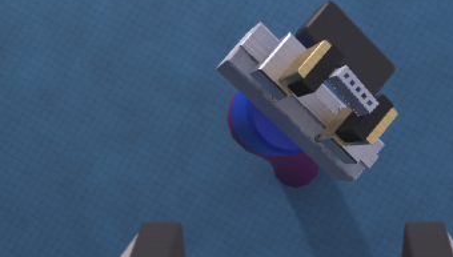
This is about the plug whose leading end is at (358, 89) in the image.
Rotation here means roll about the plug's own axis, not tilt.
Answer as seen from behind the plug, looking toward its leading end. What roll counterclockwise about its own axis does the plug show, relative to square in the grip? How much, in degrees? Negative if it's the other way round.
4
